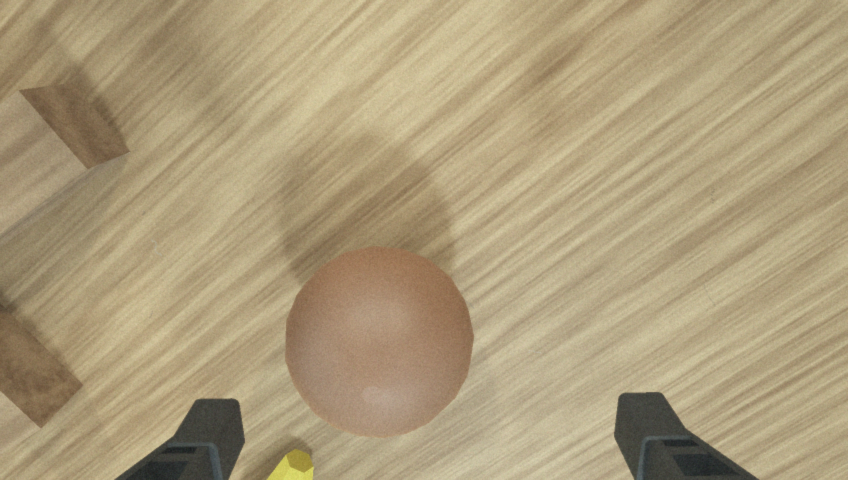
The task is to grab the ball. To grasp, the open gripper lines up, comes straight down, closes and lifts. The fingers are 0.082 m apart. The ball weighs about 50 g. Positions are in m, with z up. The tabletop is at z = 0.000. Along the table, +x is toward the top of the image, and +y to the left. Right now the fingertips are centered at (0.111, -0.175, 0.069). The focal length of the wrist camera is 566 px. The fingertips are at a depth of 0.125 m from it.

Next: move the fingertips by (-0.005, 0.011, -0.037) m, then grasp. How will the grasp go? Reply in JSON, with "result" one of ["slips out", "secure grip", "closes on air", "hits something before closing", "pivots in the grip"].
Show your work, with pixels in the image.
Open fingertips: (246, 352) and (534, 348)
Their height above the table: 0.033 m
Way in: clear.
The fingers overlap it by 0.022 m from their tips.
Width at the pads: 0.052 m
Once gripped, the pads press on it about 10° from head-on.
Weight: about 50 g
Center of mass: (380, 339), 0.001 m horizontally from the middle of where it's gripped
The pads can hold that.
Answer: {"result": "secure grip"}

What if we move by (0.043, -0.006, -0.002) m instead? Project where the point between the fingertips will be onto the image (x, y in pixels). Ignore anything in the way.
(457, 232)

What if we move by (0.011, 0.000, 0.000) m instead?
(429, 375)

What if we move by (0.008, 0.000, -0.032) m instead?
(427, 316)

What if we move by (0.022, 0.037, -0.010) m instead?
(260, 307)
